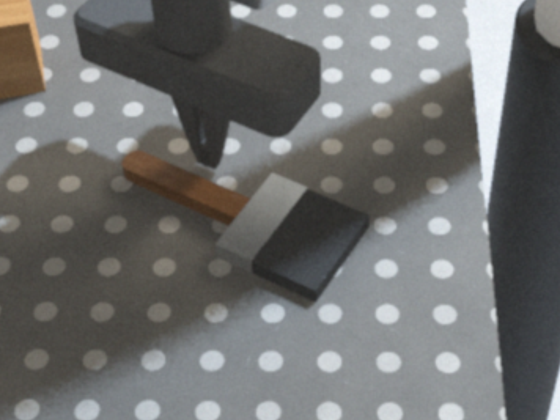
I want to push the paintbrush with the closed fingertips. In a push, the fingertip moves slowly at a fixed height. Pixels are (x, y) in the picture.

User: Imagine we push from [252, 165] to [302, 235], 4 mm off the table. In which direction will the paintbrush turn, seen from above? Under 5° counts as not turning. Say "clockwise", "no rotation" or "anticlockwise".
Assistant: clockwise
